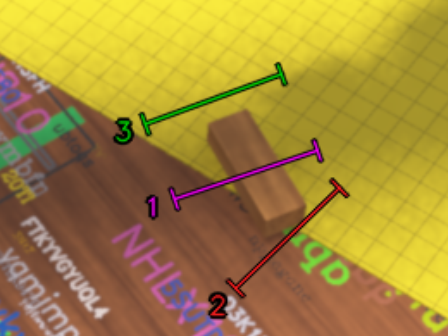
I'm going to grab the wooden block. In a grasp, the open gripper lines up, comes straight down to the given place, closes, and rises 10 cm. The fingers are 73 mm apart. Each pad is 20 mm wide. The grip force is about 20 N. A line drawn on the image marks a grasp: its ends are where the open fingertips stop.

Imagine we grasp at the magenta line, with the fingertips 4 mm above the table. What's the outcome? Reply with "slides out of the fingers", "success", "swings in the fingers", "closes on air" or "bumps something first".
success
